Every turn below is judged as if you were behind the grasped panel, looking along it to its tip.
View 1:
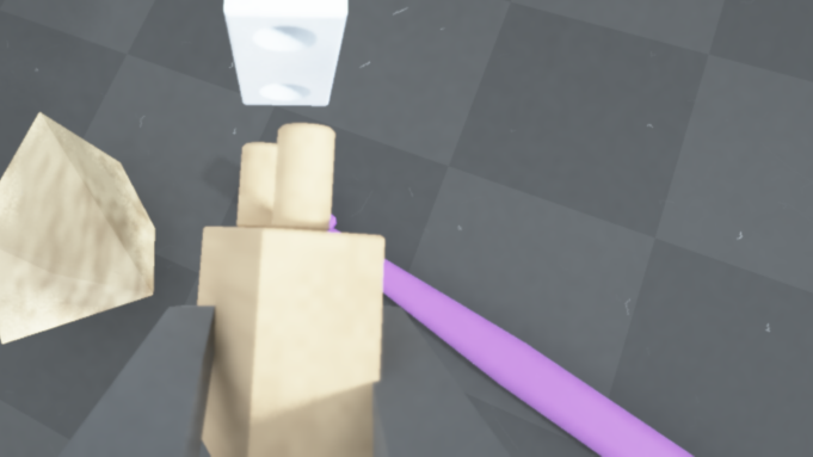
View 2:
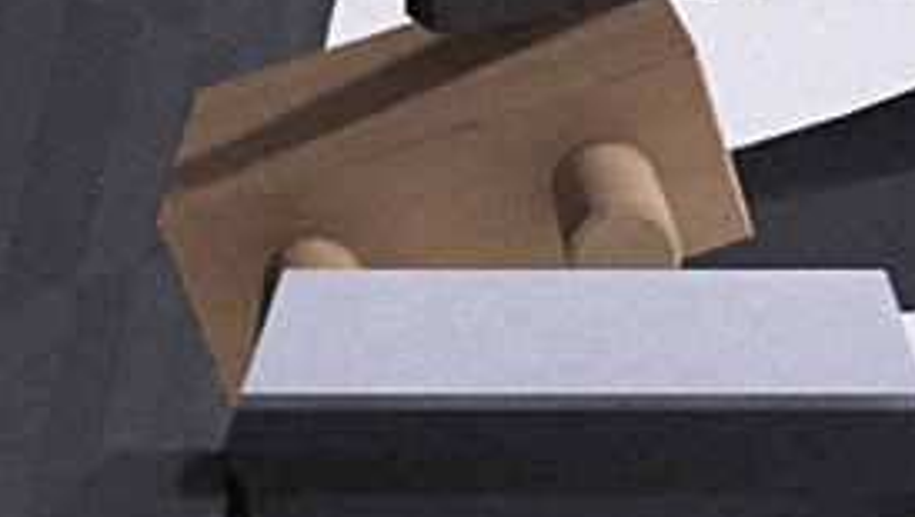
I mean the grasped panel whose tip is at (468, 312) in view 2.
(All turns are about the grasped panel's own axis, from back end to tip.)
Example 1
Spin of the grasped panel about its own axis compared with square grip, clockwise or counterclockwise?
clockwise
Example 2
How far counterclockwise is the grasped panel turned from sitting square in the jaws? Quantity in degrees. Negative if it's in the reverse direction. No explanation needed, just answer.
-17
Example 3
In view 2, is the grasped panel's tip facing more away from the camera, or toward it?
toward
